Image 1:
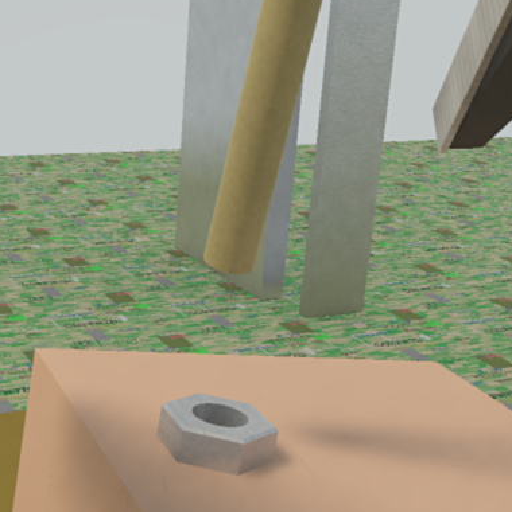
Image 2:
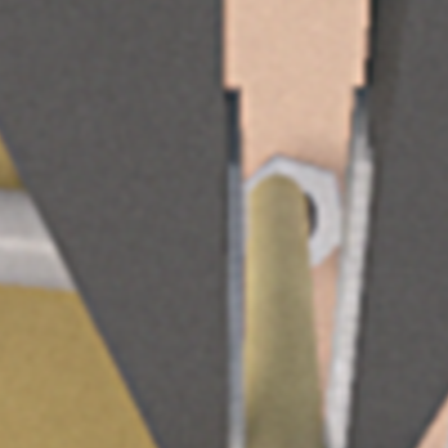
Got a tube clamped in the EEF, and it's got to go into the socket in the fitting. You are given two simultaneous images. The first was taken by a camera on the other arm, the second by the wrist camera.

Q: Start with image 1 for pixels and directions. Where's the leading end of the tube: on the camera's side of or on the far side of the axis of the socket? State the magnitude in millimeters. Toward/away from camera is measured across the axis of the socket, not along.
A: Far side, 2.4 mm
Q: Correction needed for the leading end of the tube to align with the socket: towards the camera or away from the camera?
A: Towards
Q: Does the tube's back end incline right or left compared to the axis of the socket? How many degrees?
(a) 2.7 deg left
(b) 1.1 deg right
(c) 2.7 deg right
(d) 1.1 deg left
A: c
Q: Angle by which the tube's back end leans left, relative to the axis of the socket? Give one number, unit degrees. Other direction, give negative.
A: -2.7
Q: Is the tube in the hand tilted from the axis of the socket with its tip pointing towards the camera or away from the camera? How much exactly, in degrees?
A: Away, 12.3 deg
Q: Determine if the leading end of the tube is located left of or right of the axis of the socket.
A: Left
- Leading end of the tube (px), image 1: (228, 261)
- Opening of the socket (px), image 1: (220, 415)
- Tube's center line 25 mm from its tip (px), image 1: (277, 62)
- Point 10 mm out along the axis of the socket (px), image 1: (235, 339)
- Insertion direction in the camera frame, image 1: [-0.15, 0.95, 0.28]
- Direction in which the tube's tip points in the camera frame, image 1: [-0.17, 0.86, 0.48]
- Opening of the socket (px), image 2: (289, 218)
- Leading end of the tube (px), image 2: (277, 202)
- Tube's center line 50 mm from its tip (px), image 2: (282, 383)
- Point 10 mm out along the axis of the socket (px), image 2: (291, 224)
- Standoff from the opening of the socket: 18.7 mm
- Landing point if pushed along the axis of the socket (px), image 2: (274, 192)
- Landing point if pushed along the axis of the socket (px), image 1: (202, 404)
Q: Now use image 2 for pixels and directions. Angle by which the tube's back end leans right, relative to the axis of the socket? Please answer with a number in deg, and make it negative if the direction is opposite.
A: -0.4
